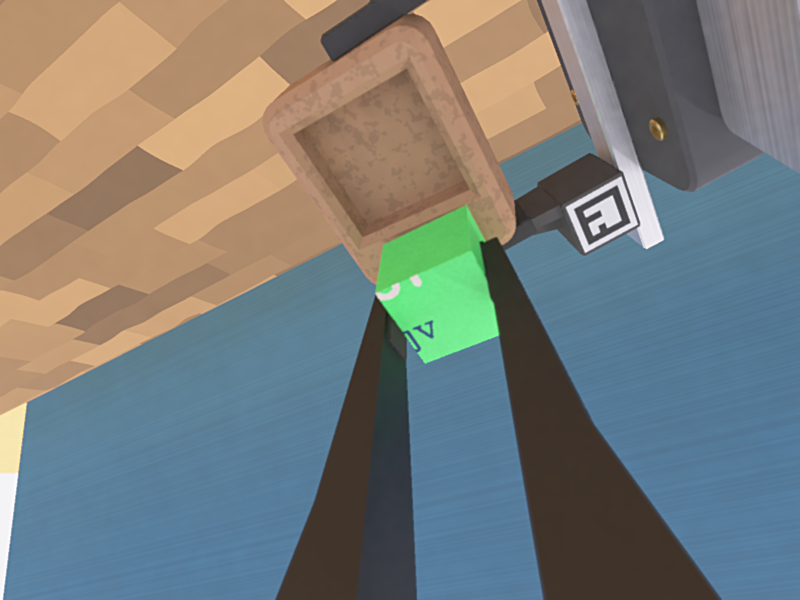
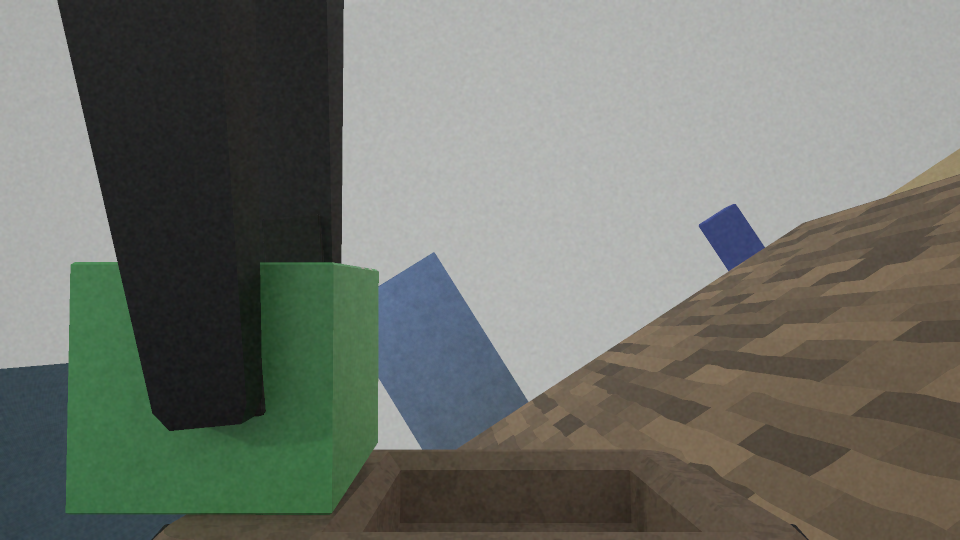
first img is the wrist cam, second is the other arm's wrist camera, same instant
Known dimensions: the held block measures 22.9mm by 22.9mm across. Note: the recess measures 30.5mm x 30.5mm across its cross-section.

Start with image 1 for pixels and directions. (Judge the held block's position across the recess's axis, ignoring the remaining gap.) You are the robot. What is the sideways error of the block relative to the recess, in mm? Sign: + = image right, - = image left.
+20 mm

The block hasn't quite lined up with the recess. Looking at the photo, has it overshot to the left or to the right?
It has overshot to the right.

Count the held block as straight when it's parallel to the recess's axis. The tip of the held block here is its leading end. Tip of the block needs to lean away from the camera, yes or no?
No

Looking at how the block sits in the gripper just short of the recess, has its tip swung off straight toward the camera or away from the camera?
Its tip has swung 4° away from the camera.

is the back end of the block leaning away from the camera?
no

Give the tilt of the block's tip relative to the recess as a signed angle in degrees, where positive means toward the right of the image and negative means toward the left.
-4°

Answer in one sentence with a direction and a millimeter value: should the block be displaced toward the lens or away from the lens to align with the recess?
It should be displaced 21 mm toward the lens.

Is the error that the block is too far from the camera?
Yes
